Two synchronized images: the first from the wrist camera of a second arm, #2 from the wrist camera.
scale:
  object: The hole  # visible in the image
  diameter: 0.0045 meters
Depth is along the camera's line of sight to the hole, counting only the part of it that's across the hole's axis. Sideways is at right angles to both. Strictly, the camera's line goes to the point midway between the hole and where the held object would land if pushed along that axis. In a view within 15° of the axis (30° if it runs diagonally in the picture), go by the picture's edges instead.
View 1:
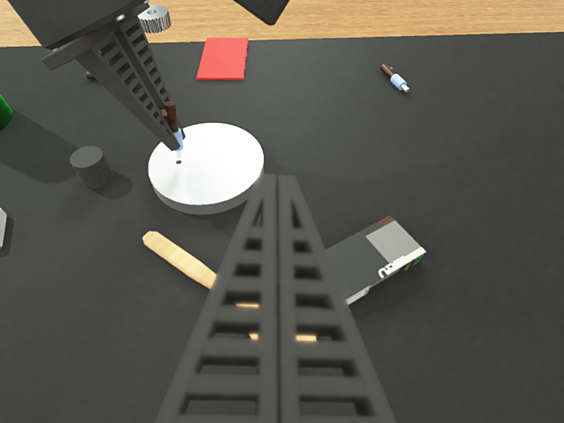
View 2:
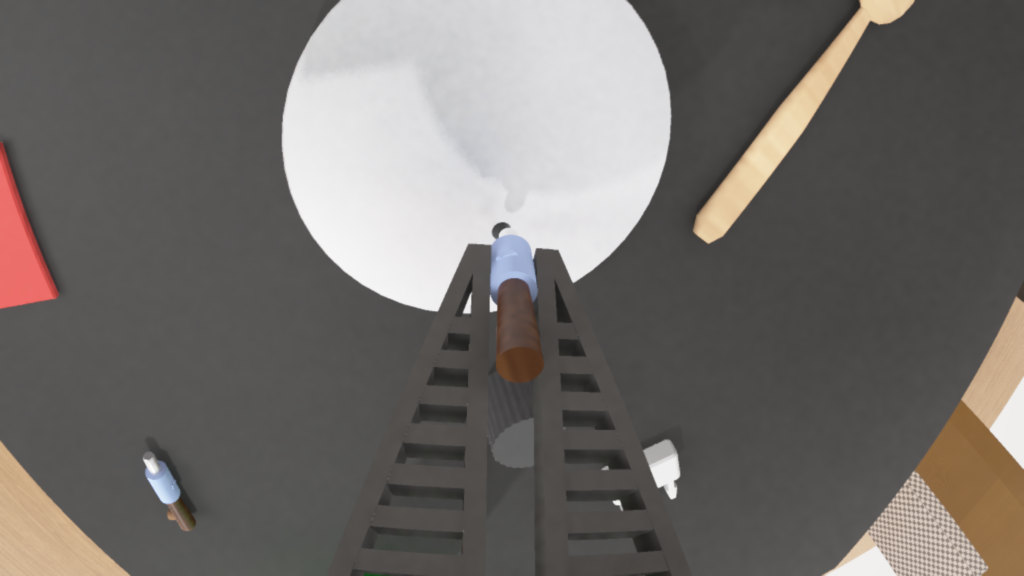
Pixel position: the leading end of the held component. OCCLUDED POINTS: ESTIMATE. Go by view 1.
(179, 157)
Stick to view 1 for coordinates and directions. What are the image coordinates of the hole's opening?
(178, 162)
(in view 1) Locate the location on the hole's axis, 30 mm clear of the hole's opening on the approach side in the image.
(169, 128)
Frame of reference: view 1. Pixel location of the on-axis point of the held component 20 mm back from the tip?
(174, 131)
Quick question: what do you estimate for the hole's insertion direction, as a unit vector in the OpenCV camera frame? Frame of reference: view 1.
[0.00, 0.62, 0.78]
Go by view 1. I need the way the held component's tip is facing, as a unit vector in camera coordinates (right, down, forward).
[-0.02, 0.76, 0.65]
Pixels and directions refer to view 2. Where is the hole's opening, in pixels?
(501, 231)
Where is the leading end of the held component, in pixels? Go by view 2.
(508, 235)
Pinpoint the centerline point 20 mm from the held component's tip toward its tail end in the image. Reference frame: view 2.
(513, 289)
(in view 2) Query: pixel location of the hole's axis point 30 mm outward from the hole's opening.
(539, 313)
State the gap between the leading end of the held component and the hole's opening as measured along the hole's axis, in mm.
5.2 mm
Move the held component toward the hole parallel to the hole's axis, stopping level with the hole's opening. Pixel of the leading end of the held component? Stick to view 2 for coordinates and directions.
(503, 224)
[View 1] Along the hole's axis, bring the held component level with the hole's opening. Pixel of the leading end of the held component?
(180, 162)
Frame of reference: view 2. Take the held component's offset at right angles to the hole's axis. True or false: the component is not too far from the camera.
True
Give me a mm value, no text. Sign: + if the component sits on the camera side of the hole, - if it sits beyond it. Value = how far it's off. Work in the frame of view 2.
1.3
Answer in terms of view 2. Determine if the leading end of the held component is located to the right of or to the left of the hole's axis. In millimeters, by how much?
right, 1.0 mm
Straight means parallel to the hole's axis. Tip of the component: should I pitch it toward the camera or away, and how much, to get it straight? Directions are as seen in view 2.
Toward, 5°
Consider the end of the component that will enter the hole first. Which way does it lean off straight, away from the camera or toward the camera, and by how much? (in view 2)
Away from the camera, 5°
